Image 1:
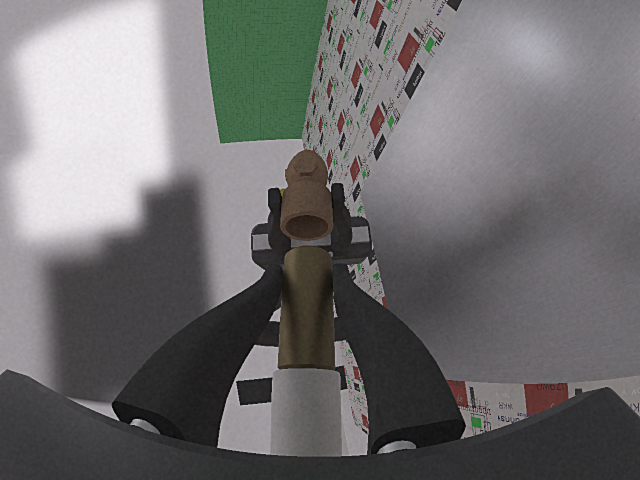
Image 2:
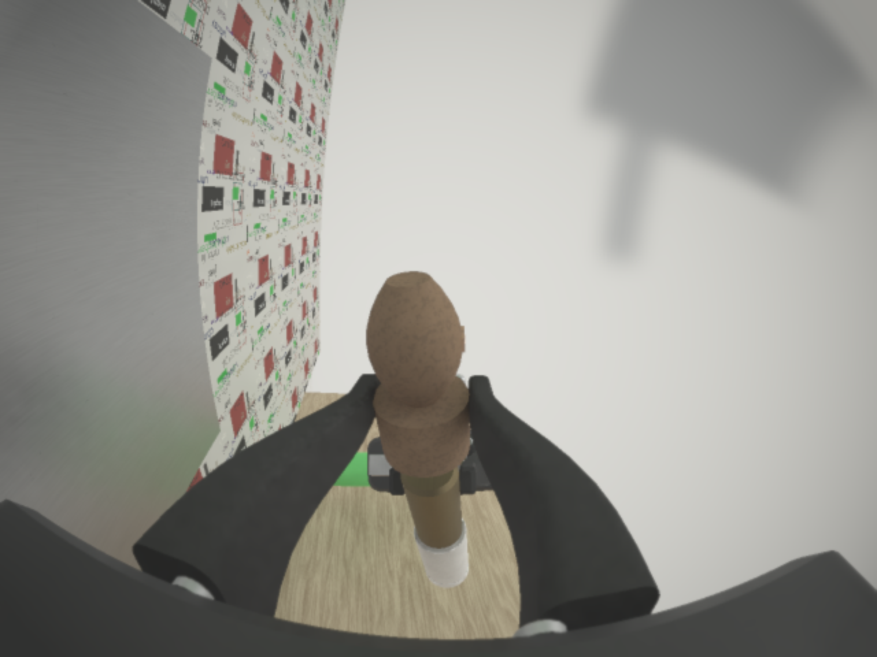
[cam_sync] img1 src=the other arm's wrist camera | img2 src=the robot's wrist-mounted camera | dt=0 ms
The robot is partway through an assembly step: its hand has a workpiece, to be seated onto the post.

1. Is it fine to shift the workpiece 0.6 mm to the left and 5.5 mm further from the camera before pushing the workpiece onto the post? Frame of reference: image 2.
Not yet. Tilt the workpiece's rear end 5 degrees nearer to the camera, pivoting on its leading end. Then make that move, and guide it straight on.
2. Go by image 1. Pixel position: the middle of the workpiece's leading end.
(306, 227)
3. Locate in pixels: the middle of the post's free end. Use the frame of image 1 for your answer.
(308, 256)
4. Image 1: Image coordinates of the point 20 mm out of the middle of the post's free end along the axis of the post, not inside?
(308, 226)
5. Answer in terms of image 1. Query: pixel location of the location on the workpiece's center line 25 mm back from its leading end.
(306, 194)
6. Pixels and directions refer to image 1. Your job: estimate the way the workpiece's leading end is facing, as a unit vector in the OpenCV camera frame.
[0.02, 0.86, -0.51]
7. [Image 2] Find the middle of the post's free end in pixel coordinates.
(428, 469)
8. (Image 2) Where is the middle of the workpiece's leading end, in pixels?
(426, 445)
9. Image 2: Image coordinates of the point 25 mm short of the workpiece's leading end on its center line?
(419, 389)
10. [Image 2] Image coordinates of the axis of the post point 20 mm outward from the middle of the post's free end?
(423, 439)
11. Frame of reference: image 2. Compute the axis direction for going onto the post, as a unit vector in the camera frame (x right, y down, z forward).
[0.08, 0.83, 0.55]
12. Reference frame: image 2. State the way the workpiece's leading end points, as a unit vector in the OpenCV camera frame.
[0.06, 0.88, 0.47]
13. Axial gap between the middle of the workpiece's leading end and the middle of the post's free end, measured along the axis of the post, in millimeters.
23.3 mm
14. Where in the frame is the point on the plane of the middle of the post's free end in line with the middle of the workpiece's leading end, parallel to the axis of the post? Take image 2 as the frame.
(432, 480)
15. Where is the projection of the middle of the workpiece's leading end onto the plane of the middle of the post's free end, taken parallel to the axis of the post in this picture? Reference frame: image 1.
(305, 262)
